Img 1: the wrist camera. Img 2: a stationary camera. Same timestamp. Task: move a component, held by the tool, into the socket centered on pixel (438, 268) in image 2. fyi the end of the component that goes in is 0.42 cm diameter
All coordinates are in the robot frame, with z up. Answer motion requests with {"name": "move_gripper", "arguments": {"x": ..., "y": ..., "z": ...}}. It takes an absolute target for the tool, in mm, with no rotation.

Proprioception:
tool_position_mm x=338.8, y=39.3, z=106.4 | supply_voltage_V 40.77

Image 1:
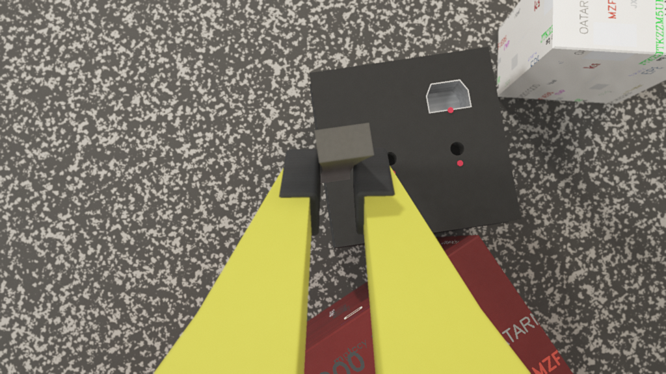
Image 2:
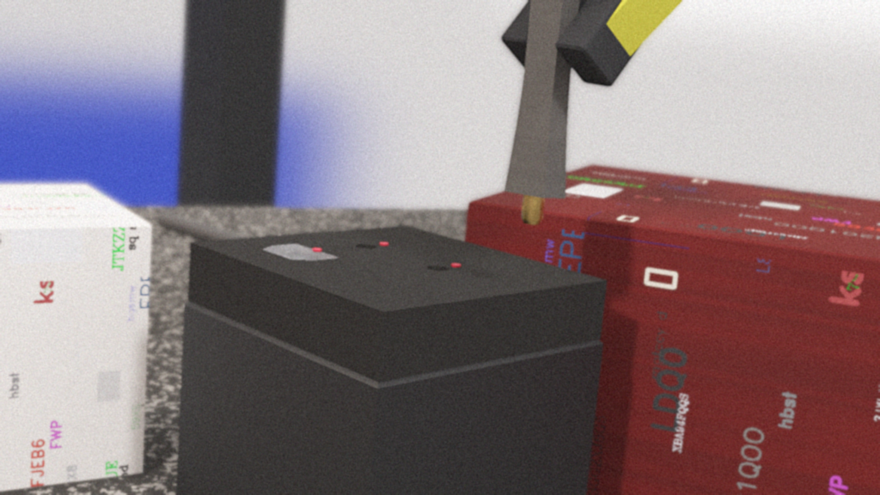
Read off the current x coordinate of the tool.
338.8

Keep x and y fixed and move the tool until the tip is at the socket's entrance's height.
{"name": "move_gripper", "arguments": {"x": 338.8, "y": 39.3, "z": 93.2}}
